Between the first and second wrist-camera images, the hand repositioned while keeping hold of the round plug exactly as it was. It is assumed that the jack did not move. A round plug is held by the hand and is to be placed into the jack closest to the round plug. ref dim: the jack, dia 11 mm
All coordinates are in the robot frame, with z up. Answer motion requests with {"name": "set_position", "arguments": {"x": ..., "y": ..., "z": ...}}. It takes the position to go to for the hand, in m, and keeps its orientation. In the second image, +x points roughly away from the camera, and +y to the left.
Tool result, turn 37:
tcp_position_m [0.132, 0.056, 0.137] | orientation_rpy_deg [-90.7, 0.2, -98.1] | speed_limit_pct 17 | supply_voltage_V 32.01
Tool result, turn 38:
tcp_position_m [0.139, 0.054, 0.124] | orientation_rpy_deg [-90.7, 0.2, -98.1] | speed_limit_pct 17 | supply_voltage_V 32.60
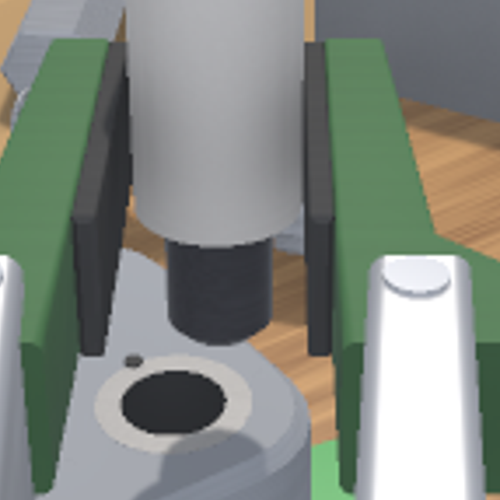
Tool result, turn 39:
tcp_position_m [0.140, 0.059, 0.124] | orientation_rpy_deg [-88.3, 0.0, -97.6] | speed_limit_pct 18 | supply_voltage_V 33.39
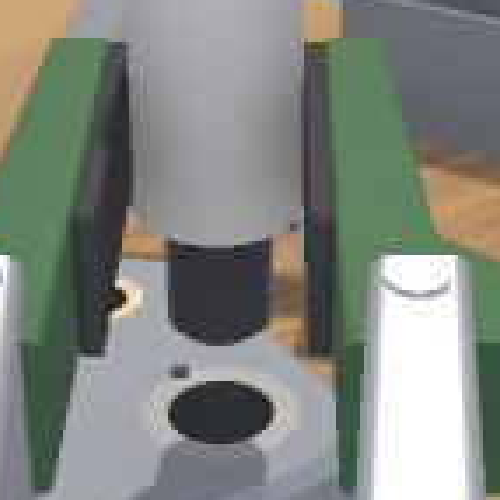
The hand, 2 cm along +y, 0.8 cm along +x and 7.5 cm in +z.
{"name": "set_position", "arguments": {"x": 0.148, "y": 0.079, "z": 0.199}}
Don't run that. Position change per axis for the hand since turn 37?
[0.008, 0.003, -0.013]
